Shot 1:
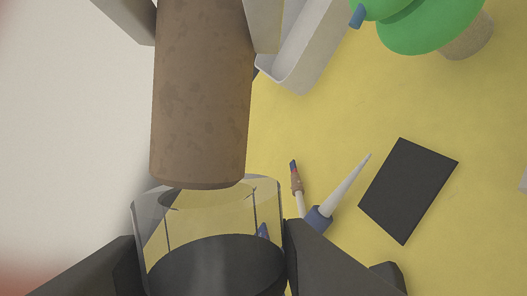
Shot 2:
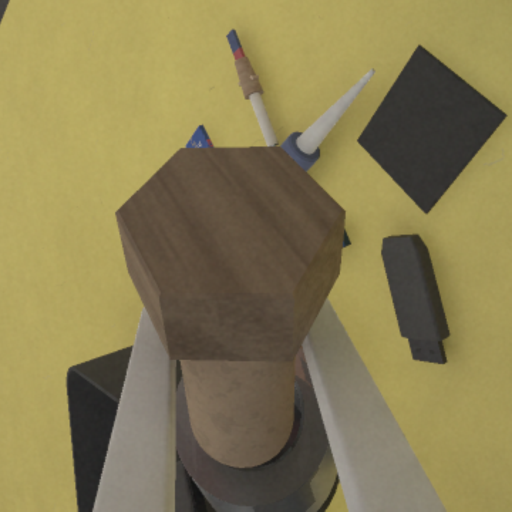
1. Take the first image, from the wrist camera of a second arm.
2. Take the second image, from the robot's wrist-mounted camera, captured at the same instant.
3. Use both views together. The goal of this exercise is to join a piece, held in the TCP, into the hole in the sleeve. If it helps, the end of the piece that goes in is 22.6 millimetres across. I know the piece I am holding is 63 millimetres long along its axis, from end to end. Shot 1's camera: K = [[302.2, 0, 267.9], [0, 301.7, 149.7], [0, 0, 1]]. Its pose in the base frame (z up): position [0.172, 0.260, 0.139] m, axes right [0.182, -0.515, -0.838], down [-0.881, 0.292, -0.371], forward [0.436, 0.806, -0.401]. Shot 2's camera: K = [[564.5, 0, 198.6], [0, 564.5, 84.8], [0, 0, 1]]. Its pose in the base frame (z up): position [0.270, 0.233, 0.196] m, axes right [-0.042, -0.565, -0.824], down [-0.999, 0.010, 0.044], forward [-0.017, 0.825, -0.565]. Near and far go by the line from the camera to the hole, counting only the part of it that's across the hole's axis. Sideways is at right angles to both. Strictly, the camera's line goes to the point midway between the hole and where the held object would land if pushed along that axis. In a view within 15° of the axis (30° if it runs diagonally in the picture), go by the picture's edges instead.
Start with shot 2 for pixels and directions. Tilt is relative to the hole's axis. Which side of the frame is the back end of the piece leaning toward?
Right

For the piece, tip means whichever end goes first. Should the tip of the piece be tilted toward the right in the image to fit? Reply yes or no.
yes

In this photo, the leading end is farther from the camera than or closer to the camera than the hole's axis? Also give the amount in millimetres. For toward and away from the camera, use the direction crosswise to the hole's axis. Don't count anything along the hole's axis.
1.7 mm closer

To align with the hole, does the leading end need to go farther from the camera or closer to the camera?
farther

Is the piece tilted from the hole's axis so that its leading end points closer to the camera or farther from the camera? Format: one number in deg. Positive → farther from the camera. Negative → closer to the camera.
-1

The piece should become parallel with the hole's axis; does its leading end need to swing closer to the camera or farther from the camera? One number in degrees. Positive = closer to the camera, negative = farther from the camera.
-1

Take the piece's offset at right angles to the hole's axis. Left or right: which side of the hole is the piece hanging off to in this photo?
left

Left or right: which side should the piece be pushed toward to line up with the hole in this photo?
right

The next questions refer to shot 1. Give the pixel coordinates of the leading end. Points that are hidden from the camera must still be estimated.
(197, 180)

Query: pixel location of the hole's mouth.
(208, 191)

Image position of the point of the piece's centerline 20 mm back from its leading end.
(203, 98)

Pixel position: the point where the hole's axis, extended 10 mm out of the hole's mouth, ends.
(203, 152)

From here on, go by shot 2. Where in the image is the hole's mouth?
(249, 408)

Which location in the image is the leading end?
(241, 414)

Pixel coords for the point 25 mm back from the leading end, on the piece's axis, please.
(237, 348)

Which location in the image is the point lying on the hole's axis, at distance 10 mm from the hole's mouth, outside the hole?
(241, 389)

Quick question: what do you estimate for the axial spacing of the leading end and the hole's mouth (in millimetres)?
3.5

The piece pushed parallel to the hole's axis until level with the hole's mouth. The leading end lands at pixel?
(244, 421)

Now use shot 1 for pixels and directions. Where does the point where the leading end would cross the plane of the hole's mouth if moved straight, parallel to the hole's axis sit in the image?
(199, 194)

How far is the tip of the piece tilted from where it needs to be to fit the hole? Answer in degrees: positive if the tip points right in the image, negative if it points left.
-10°
